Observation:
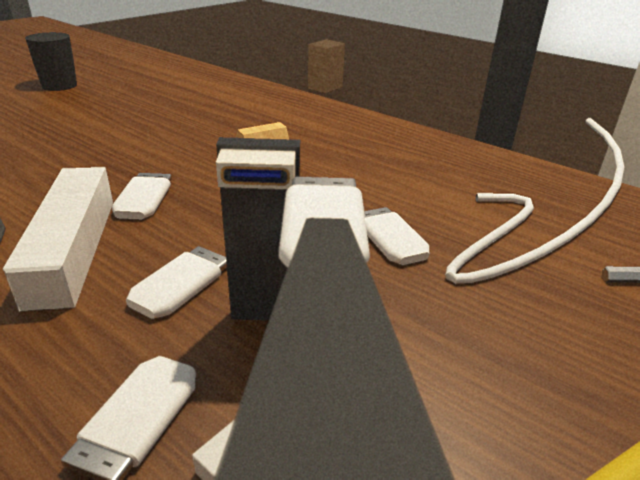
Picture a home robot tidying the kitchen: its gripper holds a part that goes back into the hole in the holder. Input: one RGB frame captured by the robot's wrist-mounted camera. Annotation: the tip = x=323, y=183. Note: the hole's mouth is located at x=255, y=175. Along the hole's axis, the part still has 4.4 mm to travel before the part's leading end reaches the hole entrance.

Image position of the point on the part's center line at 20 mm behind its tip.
x=324, y=214
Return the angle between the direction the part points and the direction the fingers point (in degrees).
0.1 deg
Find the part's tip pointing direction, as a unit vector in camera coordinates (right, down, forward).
[0.00, -0.55, 0.83]
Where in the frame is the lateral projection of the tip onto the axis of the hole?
x=253, y=182
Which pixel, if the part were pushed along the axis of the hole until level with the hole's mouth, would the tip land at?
x=323, y=176
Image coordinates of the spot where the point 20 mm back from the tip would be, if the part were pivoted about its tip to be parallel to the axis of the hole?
x=324, y=214
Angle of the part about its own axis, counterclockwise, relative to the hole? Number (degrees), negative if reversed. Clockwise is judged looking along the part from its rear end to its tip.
0.0
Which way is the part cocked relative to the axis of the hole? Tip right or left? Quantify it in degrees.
0.0 deg
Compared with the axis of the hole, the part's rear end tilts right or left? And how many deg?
0.0 deg
